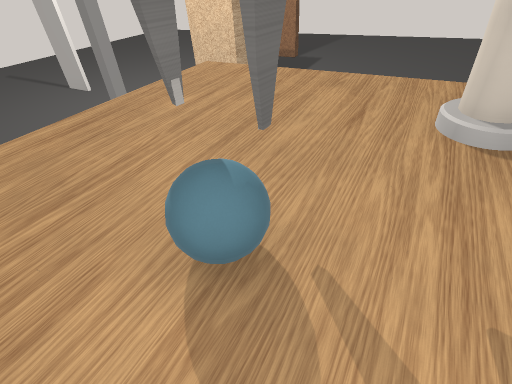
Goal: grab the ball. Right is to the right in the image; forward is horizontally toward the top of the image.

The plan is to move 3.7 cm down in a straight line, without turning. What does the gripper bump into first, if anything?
Nothing
